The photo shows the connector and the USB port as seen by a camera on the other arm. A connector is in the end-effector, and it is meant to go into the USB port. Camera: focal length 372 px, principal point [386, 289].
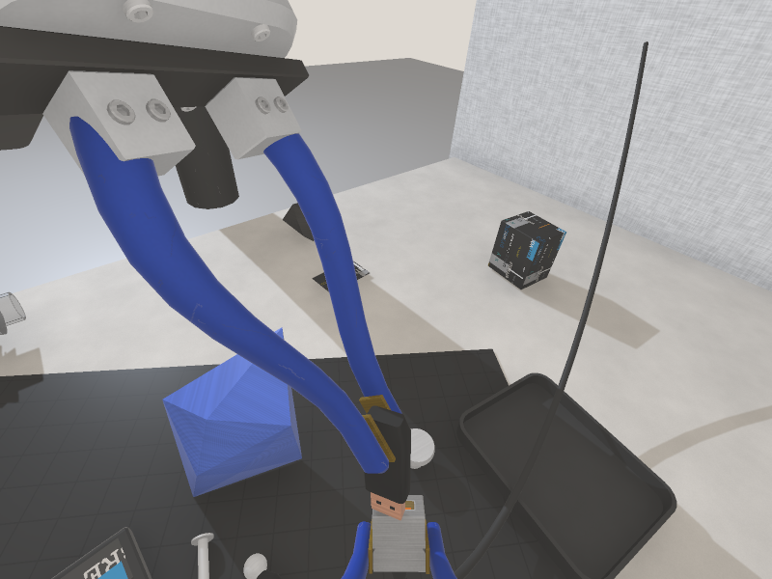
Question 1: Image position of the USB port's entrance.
[398, 505]
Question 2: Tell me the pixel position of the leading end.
[388, 509]
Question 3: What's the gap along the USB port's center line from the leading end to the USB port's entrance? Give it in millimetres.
2 mm
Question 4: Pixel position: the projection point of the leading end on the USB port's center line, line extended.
[398, 501]
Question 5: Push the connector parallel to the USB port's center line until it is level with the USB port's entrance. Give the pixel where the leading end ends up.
[388, 512]
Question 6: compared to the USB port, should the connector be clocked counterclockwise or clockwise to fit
counterclockwise
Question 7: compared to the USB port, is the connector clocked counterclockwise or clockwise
clockwise
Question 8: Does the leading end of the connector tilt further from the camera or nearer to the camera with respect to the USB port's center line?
Further
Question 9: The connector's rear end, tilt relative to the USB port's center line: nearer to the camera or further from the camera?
Nearer
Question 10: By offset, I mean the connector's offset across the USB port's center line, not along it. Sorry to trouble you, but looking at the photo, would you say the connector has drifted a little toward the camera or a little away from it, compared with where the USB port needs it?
toward
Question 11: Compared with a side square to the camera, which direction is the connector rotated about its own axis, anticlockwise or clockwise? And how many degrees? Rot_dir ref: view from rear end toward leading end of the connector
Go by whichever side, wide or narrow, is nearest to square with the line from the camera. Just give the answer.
Clockwise, 25.0°
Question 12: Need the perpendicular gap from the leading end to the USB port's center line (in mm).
6 mm
